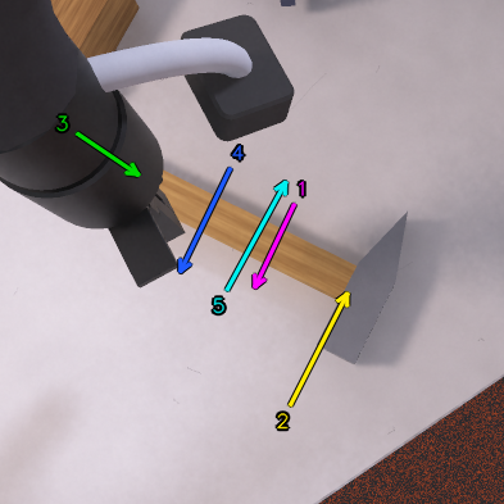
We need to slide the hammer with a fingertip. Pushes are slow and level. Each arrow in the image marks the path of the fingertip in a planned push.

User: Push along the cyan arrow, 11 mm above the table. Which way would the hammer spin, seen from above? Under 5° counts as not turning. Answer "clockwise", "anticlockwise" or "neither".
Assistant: clockwise
